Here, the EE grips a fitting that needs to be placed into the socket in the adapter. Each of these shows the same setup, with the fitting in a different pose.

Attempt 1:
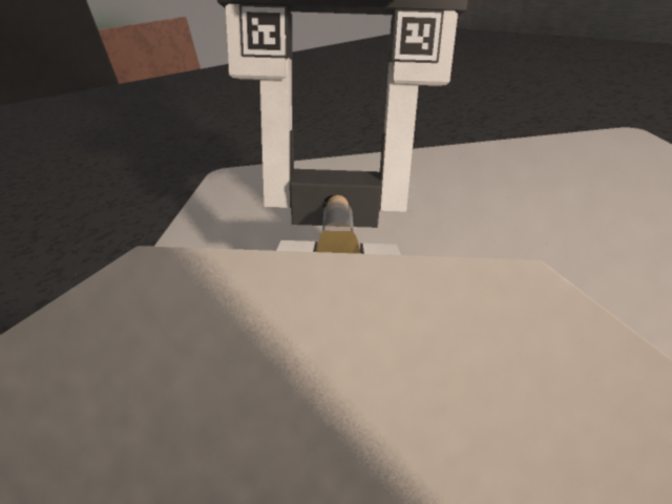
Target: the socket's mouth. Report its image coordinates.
(333, 204)

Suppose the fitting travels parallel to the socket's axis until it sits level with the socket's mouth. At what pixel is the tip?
(337, 201)

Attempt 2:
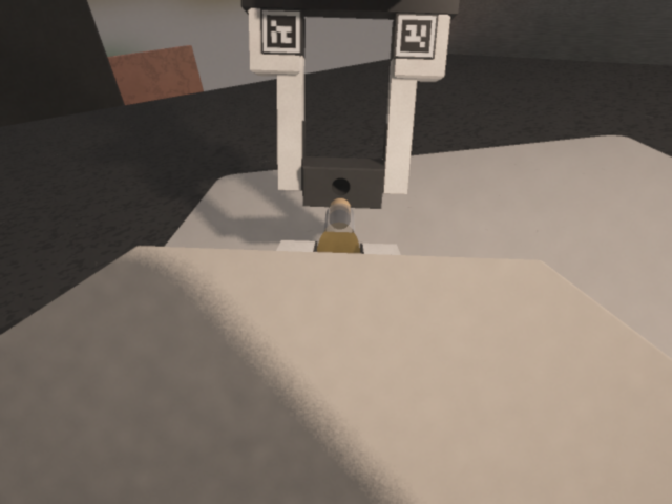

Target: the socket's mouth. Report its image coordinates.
(340, 186)

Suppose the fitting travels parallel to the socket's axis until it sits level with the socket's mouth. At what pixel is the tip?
(340, 186)

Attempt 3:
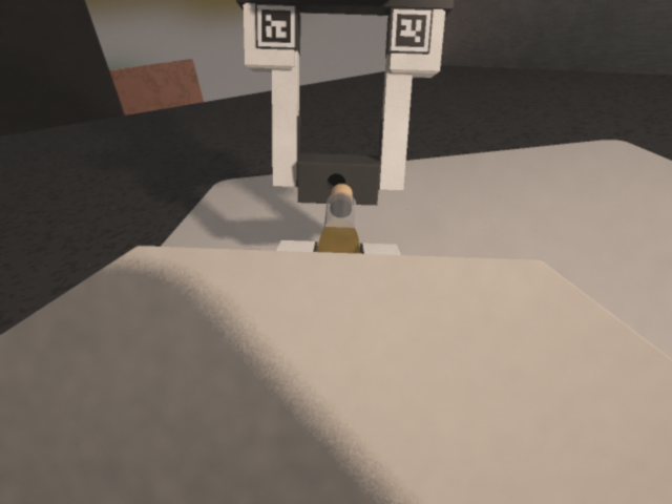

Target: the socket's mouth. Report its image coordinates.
(336, 182)

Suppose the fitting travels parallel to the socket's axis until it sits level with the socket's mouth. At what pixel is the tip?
(342, 175)

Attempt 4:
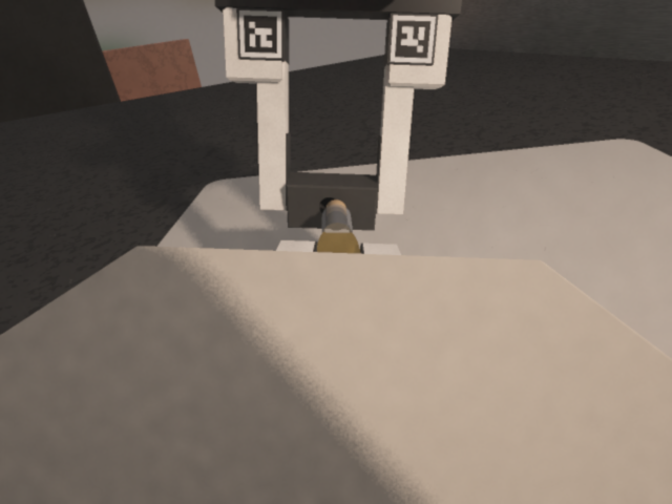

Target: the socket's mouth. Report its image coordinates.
(329, 206)

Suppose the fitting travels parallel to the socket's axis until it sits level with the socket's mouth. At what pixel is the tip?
(336, 207)

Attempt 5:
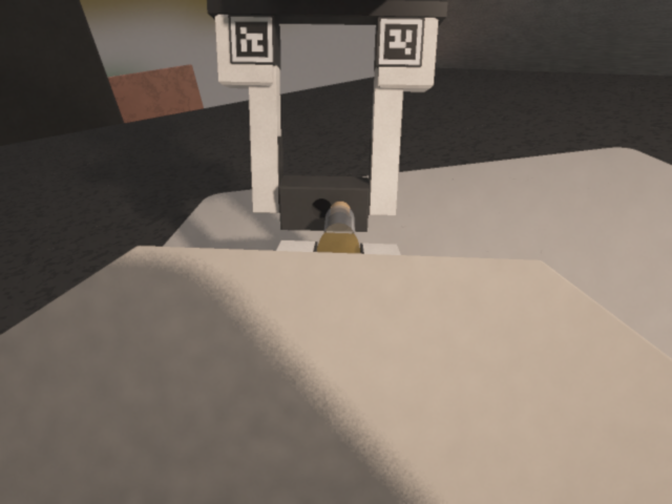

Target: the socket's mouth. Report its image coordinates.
(321, 208)

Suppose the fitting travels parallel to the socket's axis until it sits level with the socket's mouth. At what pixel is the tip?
(340, 208)

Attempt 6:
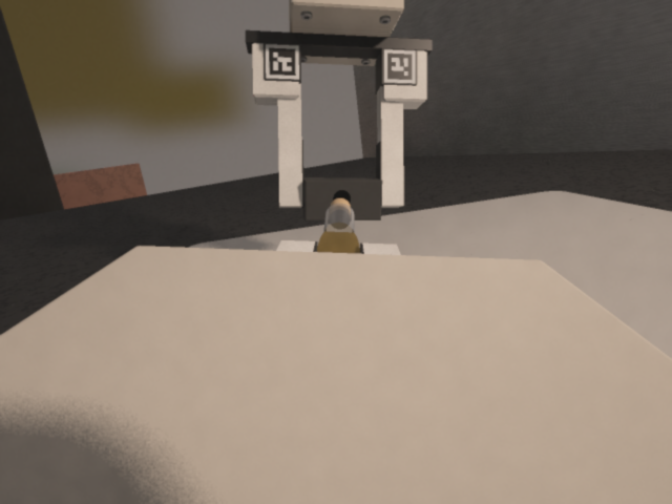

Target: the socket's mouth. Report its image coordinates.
(341, 198)

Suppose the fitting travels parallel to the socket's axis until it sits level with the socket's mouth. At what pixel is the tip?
(332, 199)

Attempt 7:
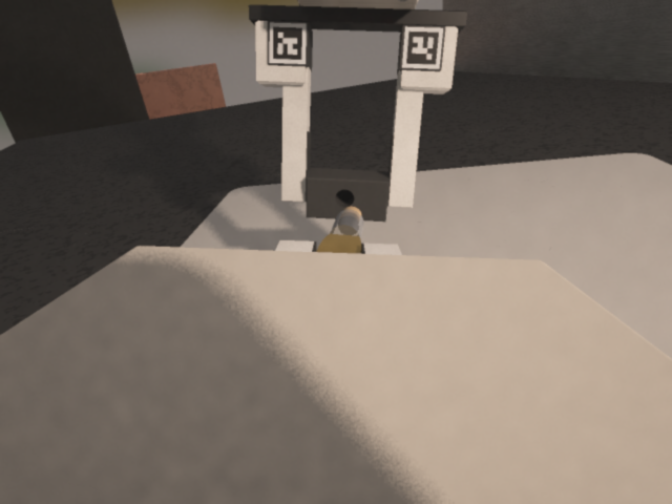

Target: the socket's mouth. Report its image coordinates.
(344, 198)

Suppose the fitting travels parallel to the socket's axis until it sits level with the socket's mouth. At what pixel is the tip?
(353, 200)

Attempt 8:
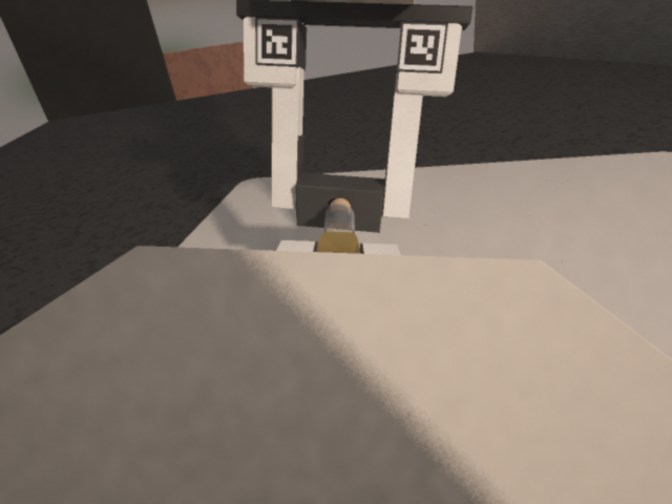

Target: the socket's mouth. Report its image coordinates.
(336, 207)

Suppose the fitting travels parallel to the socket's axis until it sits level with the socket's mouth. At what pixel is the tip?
(342, 200)
